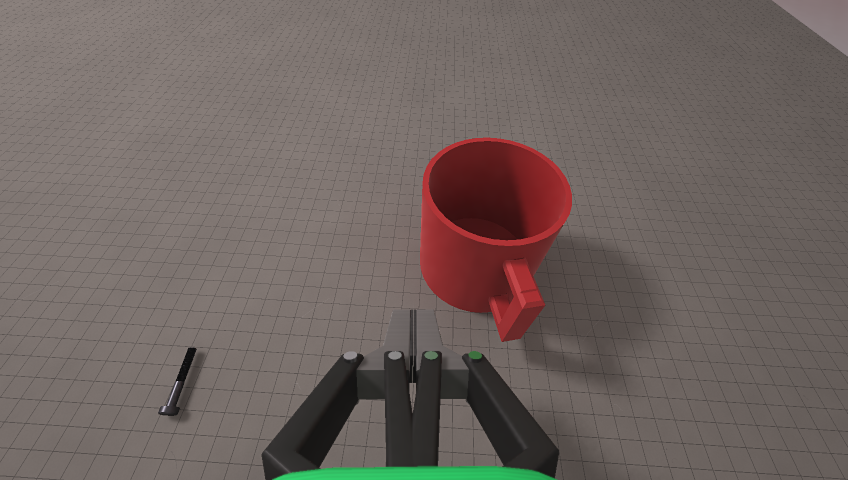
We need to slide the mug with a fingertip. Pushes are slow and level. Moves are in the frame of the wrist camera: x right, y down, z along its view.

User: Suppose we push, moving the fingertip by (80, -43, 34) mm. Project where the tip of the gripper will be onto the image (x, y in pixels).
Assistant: (559, 228)

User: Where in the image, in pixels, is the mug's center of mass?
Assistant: (484, 241)

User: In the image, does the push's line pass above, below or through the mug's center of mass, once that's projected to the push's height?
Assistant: Below it

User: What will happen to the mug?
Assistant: It slides, and turns counterclockwise by about 35° (seen from above).

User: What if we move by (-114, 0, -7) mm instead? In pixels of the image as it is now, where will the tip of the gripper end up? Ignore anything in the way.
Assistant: (149, 325)

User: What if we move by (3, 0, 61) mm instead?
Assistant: (420, 298)

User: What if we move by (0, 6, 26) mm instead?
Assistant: (414, 320)
